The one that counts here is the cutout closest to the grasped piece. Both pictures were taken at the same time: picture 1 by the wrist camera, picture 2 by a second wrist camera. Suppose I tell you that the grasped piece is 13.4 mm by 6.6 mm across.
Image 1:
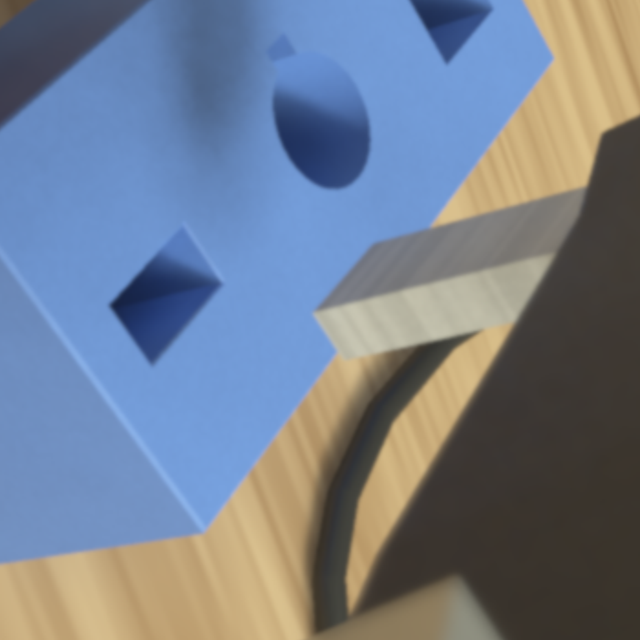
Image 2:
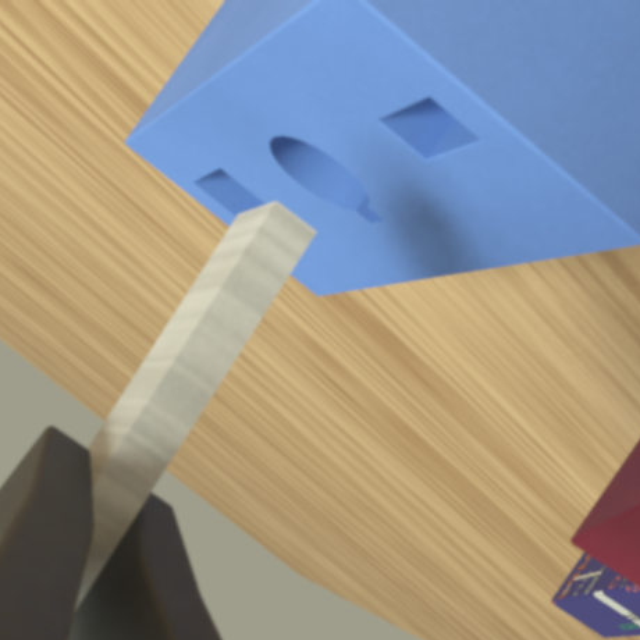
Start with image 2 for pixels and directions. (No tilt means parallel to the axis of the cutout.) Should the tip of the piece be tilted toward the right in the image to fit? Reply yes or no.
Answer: yes

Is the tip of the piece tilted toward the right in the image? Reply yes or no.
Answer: no

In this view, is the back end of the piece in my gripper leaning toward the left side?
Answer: No

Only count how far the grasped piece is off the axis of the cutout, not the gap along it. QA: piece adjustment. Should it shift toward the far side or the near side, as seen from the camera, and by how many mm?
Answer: Near side, 1.6 mm

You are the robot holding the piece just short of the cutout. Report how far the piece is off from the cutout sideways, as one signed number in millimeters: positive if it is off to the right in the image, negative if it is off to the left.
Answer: -9.2 mm

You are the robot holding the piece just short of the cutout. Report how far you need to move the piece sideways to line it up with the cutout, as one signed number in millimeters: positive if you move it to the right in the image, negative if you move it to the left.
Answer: +9.2 mm
